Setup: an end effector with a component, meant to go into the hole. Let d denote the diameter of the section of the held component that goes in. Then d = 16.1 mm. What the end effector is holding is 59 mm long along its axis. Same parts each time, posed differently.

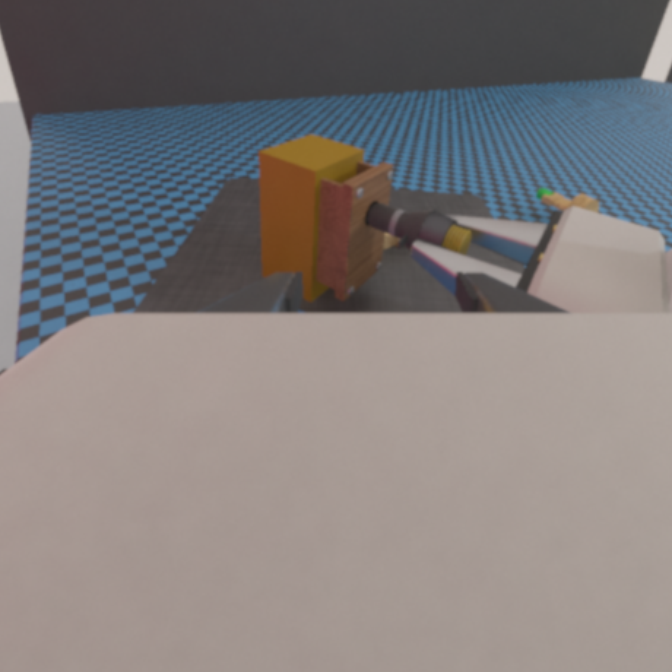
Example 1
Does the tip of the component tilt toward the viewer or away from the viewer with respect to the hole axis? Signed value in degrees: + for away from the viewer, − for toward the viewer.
0.0
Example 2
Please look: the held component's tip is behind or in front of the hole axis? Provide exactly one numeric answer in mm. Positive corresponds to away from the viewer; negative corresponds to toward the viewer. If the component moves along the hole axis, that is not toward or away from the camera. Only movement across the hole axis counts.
0.0
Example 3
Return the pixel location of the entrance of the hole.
(371, 213)
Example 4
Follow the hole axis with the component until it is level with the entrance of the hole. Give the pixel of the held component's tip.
(371, 213)

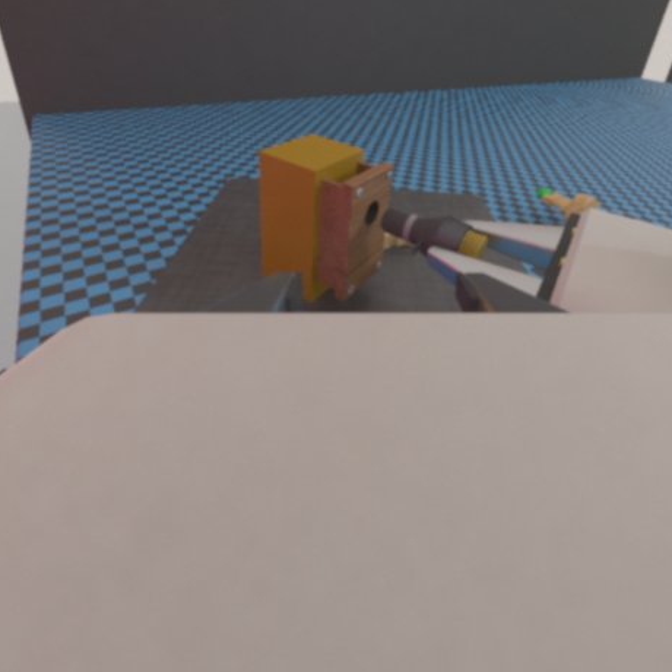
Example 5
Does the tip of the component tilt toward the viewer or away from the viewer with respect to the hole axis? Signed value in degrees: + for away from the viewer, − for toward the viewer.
-0.1
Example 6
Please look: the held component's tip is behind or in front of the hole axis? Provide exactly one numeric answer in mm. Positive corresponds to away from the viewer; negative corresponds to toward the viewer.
0.0
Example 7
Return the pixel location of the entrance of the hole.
(371, 213)
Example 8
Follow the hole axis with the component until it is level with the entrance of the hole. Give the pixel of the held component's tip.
(371, 213)
